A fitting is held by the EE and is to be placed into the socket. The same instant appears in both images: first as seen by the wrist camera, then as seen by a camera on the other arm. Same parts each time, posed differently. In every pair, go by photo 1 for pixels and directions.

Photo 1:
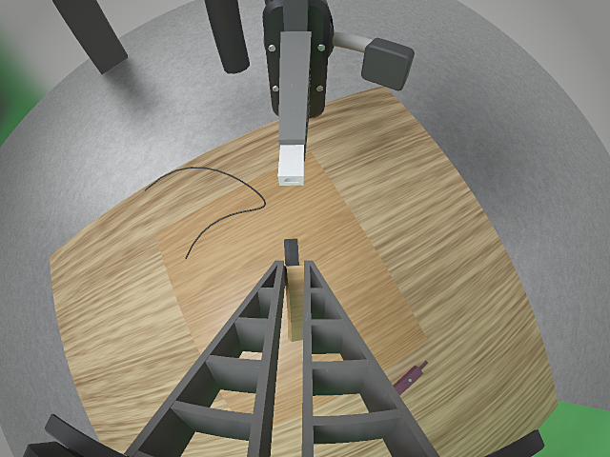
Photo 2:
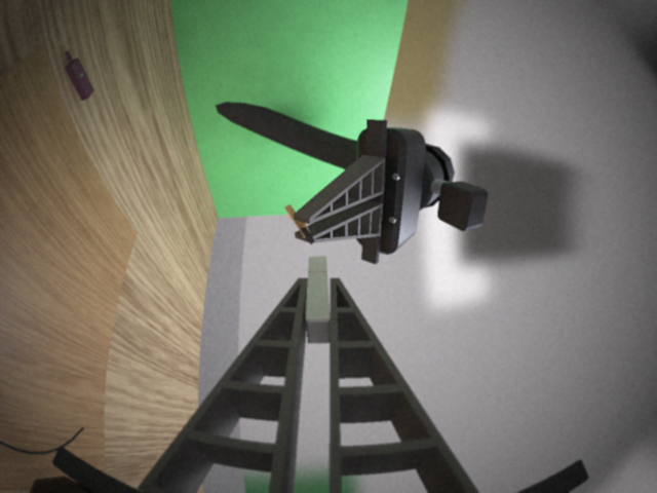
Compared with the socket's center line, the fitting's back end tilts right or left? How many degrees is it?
5° right

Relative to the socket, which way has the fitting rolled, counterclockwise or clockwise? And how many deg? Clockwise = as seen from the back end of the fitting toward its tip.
22° clockwise

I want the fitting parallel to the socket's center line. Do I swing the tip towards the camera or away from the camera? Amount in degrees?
20° away

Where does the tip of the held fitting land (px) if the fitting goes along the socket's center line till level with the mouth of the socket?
(293, 184)

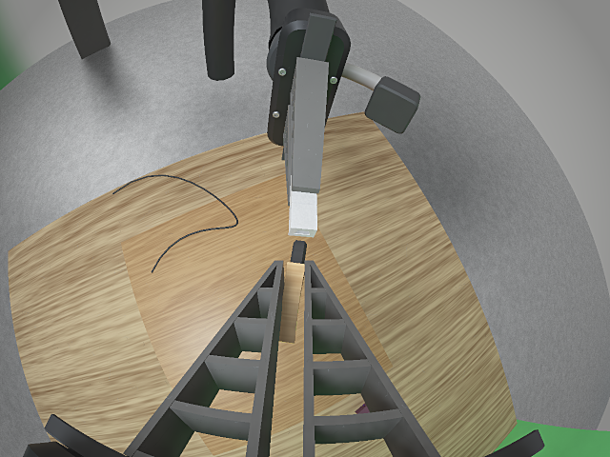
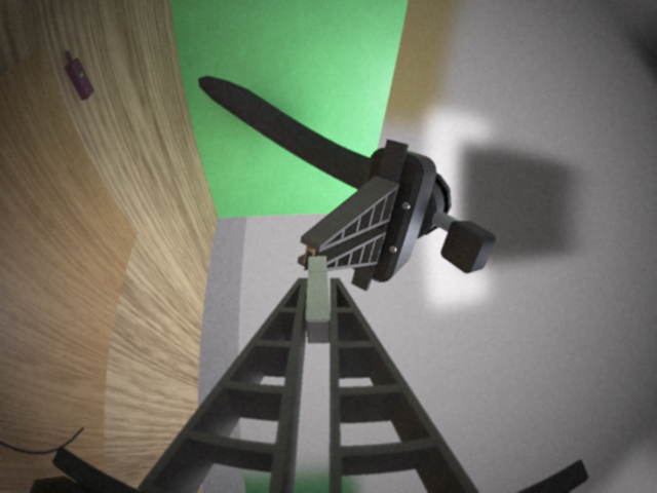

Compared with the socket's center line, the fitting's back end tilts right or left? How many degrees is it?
7° left

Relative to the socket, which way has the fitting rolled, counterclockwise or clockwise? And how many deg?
11° counterclockwise

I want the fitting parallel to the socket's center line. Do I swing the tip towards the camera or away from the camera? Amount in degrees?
3° towards

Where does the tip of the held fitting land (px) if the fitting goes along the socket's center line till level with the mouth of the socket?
(300, 237)

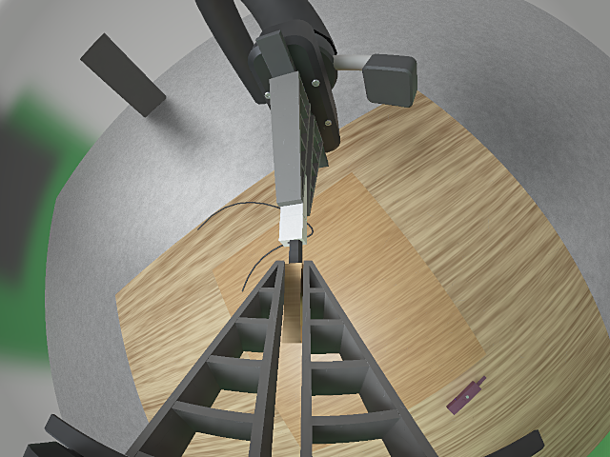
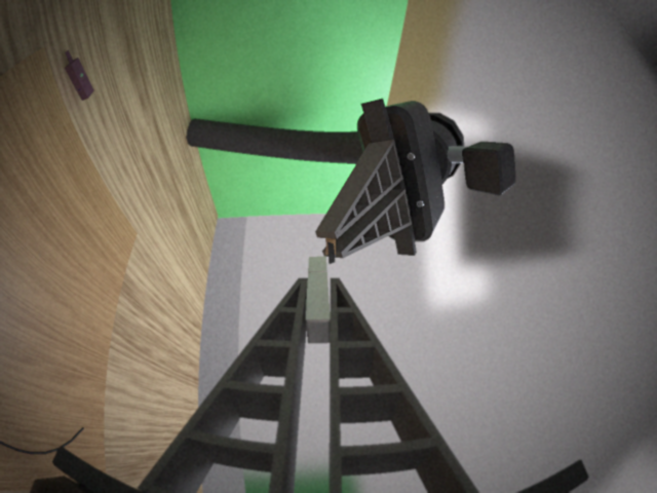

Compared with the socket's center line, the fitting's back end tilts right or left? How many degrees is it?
0°

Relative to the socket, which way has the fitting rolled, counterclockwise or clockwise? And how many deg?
1° clockwise

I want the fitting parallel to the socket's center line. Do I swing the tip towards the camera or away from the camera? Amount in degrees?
0°

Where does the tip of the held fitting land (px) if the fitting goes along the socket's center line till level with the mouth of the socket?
(295, 236)

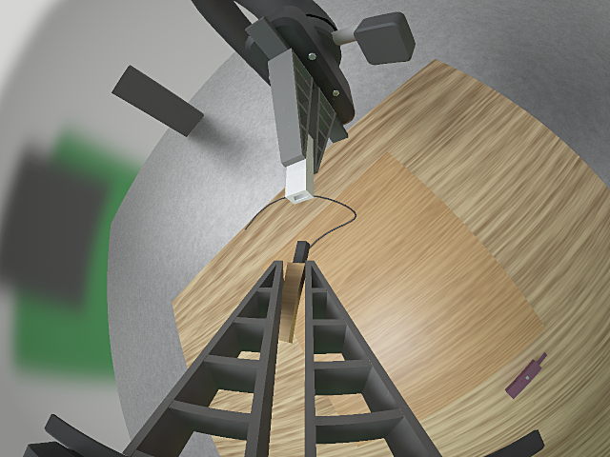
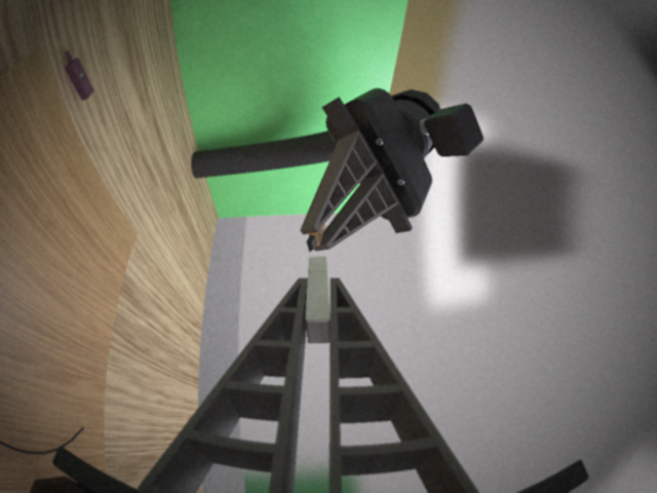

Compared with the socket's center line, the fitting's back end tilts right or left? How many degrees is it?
11° left

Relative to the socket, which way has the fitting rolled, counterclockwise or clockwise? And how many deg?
15° clockwise

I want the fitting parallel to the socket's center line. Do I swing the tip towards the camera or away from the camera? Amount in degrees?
4° towards

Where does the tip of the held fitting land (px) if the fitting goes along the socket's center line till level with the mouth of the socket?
(303, 201)

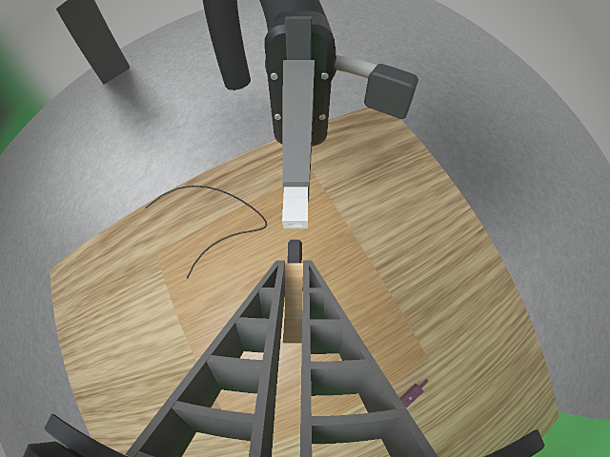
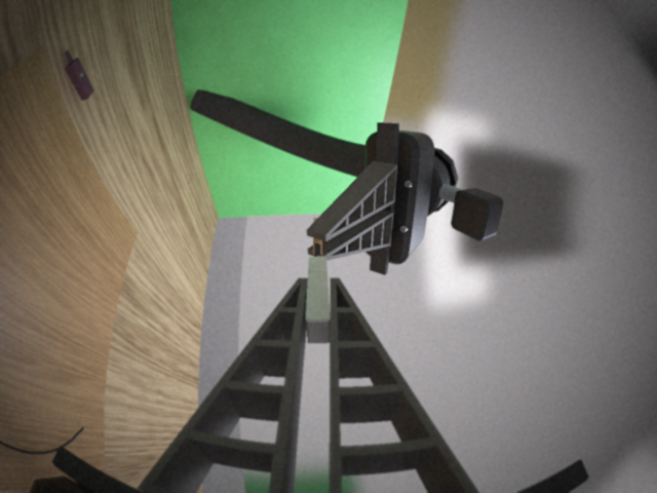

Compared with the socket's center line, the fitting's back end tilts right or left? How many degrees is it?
0°

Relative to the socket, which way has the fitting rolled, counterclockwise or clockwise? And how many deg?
0°

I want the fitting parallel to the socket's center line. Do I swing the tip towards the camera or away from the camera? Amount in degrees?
0°

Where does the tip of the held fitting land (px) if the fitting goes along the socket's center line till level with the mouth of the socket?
(295, 224)

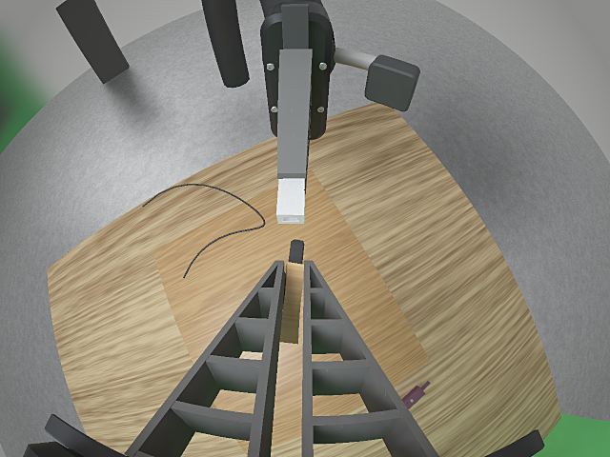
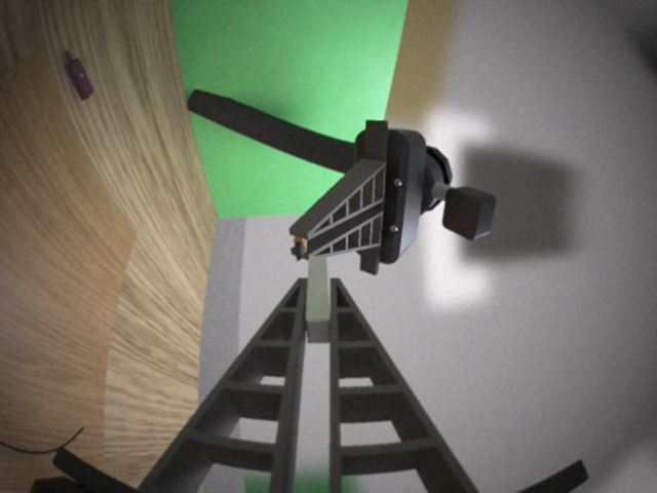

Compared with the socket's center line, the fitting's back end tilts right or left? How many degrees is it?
5° left

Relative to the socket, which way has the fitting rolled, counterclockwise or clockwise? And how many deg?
13° clockwise

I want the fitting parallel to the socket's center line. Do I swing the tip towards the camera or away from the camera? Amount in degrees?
0°

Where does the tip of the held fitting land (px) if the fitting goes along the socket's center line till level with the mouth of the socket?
(298, 228)
